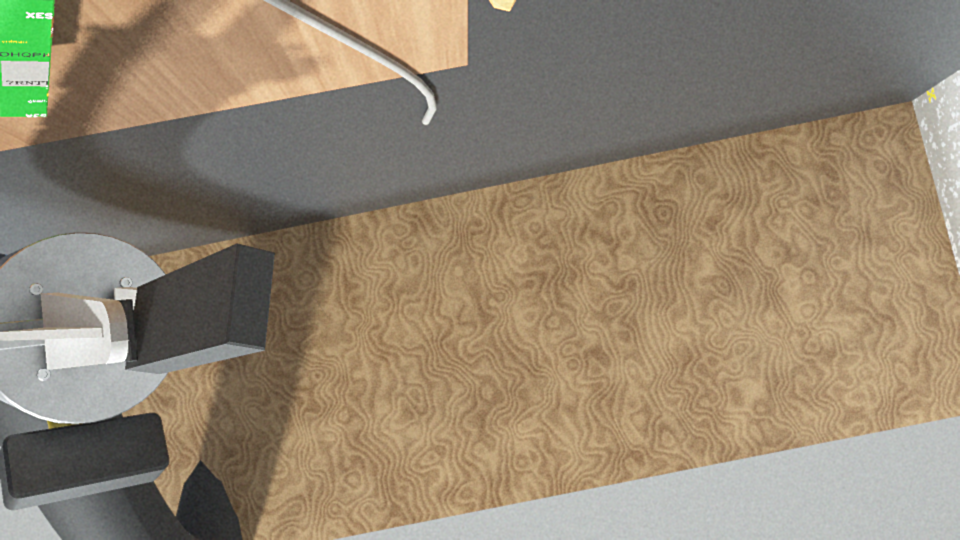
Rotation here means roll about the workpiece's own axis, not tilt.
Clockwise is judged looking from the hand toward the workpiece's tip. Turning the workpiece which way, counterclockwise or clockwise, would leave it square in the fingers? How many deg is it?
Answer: Clockwise, 15.1°
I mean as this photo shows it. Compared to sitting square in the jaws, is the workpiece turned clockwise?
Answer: Yes
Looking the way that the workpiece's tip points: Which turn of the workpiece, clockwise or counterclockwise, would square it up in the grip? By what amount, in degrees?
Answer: Clockwise, 15.1°
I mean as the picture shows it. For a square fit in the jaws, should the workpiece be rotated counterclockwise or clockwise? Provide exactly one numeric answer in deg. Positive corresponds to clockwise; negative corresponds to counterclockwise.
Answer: -15.1
